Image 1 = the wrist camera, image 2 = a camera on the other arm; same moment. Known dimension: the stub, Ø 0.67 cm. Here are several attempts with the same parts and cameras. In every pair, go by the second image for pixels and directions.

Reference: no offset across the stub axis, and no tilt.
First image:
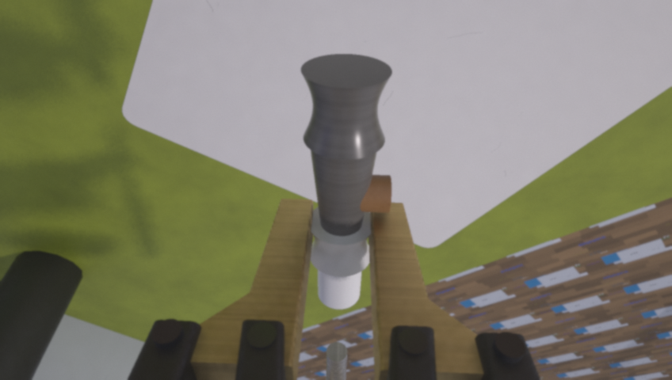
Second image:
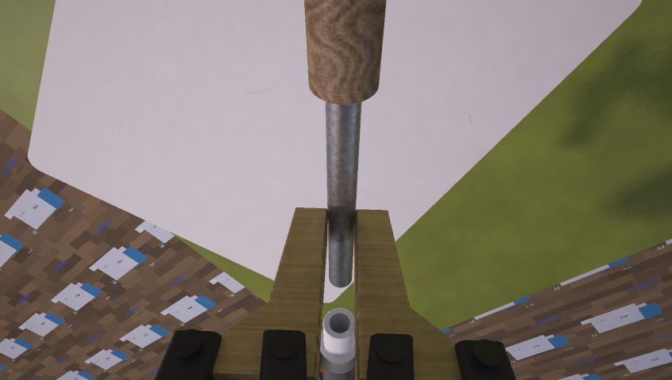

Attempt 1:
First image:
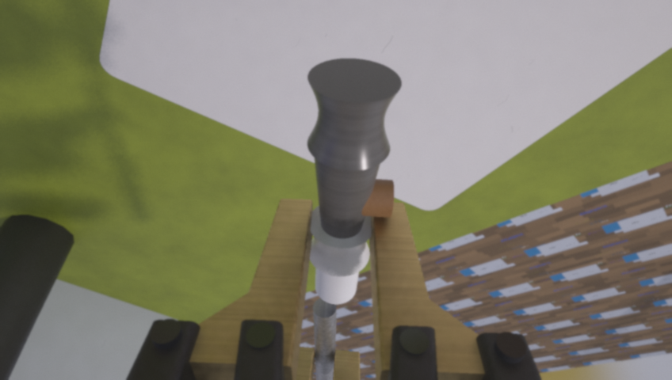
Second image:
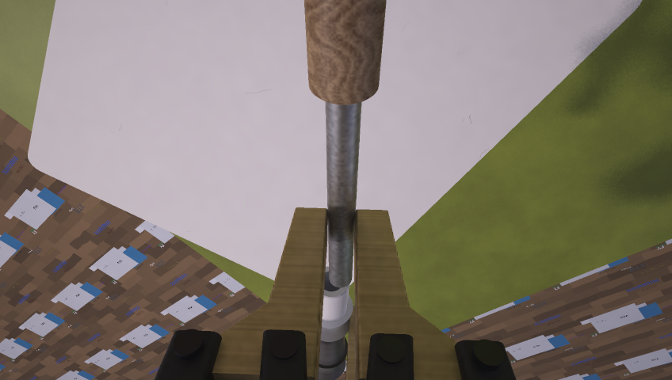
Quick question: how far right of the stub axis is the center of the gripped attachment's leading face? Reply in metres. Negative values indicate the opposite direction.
-0.0027
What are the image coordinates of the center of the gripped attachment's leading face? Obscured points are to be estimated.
(331, 281)

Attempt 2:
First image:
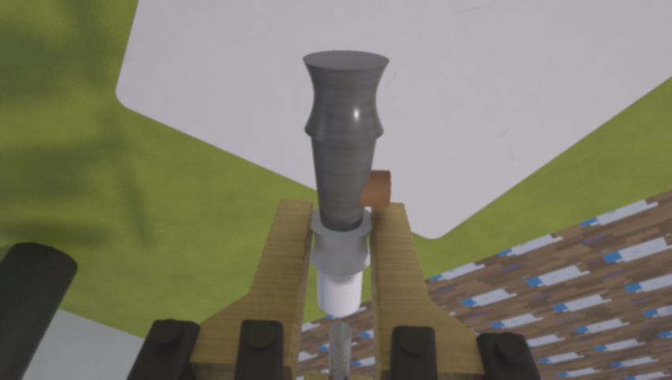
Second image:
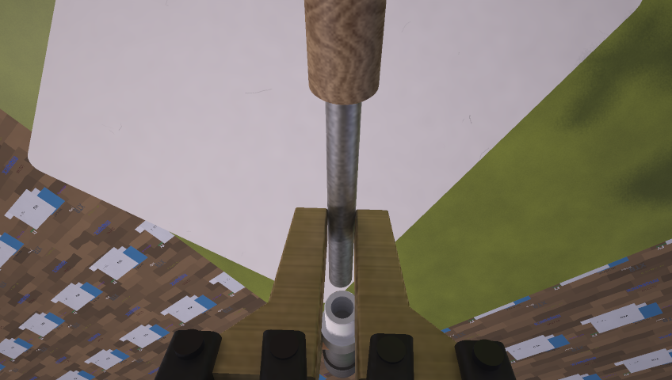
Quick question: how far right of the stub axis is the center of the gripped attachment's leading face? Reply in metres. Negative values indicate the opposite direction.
0.0007
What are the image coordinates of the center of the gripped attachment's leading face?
(342, 307)

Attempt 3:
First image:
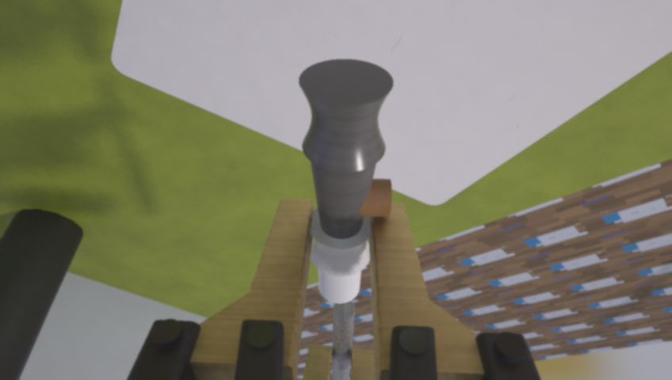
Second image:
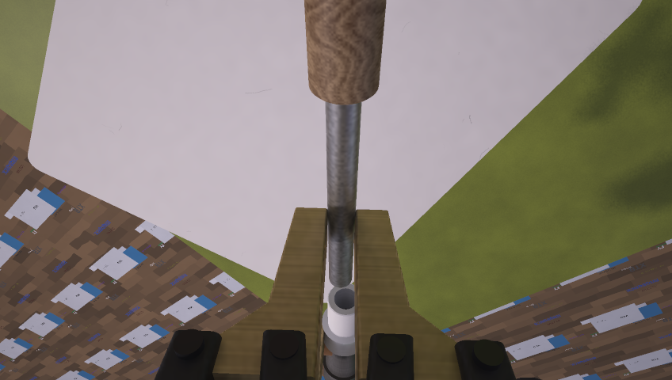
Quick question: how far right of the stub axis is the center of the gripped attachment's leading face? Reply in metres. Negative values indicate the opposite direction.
0.0017
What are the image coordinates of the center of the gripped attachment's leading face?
(345, 298)

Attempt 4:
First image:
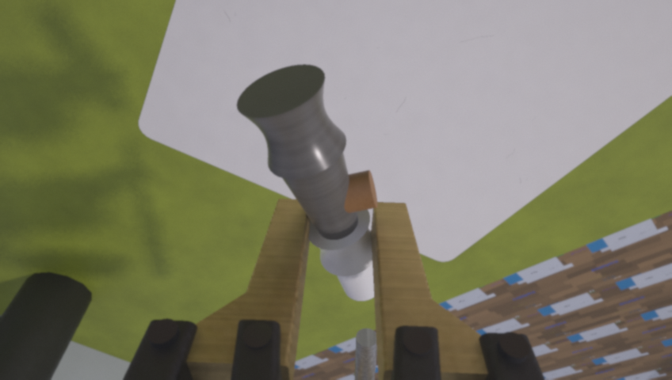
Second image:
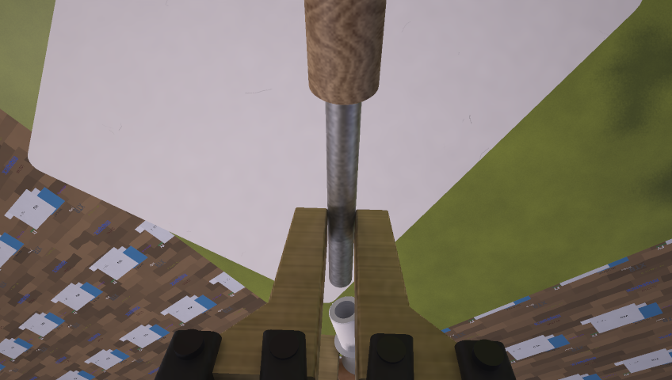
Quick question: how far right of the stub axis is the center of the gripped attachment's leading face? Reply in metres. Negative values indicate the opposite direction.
0.0017
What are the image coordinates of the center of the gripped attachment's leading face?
(345, 309)
